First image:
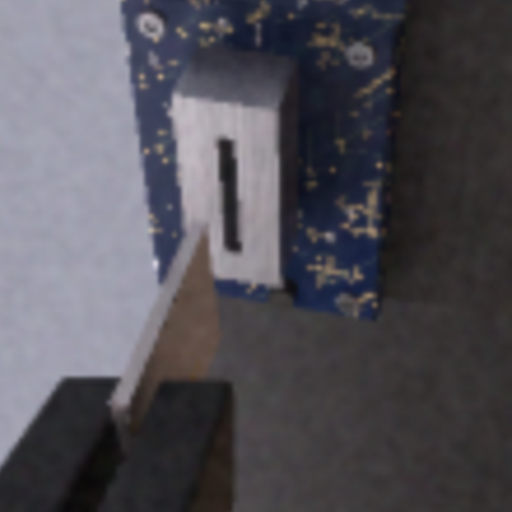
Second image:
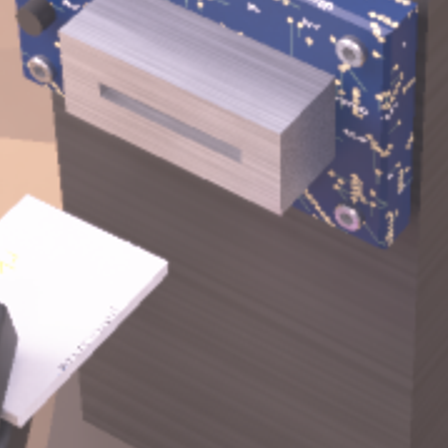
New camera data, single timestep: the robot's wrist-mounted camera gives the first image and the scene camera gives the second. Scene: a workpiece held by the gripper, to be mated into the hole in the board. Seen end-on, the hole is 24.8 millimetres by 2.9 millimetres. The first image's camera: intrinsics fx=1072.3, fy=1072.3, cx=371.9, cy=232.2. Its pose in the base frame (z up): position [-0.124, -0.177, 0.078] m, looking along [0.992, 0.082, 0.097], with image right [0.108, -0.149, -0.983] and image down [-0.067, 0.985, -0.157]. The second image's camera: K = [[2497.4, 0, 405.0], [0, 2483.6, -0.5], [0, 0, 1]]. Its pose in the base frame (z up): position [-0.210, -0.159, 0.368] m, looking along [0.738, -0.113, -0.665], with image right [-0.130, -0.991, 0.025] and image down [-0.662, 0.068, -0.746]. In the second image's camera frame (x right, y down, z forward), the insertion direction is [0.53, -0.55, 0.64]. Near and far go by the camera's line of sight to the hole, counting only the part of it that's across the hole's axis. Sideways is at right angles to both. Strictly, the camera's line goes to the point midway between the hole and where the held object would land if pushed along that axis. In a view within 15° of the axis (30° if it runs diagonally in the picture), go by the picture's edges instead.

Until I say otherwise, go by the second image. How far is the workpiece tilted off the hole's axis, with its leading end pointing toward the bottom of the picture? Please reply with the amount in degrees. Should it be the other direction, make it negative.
0

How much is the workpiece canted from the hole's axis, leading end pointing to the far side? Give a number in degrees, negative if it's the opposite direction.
0

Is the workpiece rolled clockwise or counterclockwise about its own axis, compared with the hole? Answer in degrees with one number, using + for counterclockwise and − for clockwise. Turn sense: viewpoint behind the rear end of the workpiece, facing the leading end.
2
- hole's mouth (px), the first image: [229, 198]
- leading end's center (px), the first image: [207, 280]
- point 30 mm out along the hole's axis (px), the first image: [171, 338]
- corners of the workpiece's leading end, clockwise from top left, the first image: [192, 218], [207, 220], [221, 335], [207, 333]
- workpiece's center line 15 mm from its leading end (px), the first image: [175, 359]
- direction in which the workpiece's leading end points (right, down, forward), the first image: [0.18, -0.68, 0.71]
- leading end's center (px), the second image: [97, 232]
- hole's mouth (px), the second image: [169, 122]
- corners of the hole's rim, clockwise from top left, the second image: [98, 82], [240, 149], [241, 164], [99, 96]
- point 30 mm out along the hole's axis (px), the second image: [36, 252]
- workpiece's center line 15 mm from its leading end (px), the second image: [28, 301]
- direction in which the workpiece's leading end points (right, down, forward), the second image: [0.53, -0.55, 0.64]
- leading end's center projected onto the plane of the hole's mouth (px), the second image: [186, 143]
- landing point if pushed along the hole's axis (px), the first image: [245, 187]

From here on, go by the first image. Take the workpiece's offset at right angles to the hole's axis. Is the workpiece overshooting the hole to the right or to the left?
right
